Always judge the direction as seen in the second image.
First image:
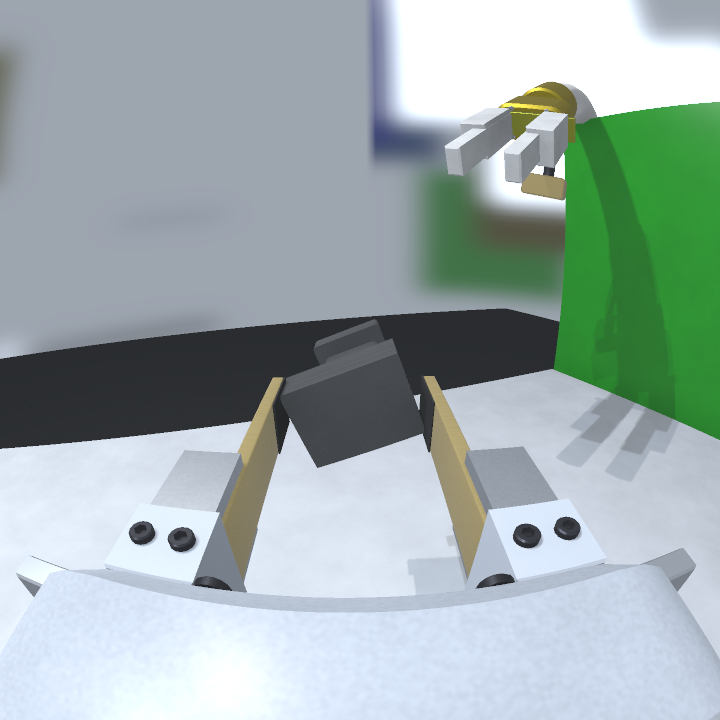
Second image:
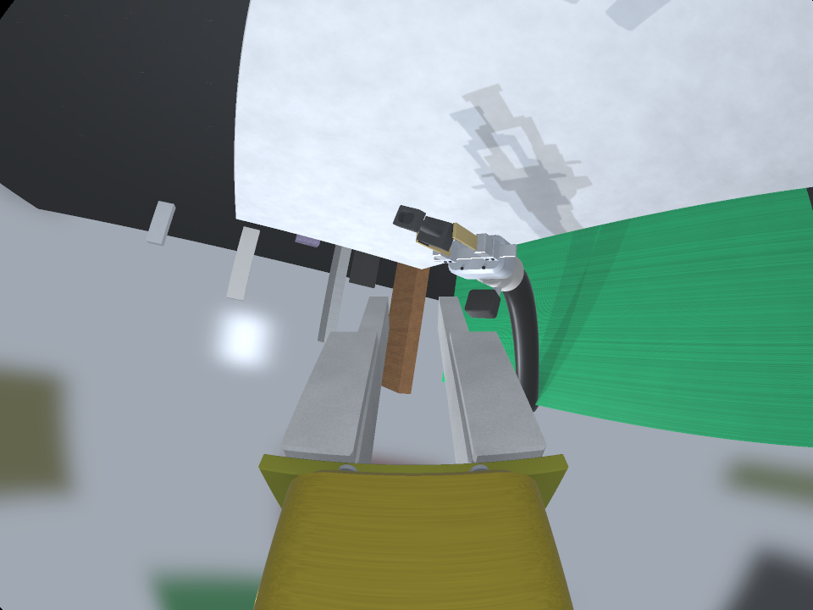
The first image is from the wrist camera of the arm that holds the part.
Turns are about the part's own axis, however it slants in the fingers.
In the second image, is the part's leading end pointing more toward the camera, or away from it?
toward
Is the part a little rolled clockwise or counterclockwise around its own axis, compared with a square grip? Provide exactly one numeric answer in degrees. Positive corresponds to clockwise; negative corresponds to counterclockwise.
+21
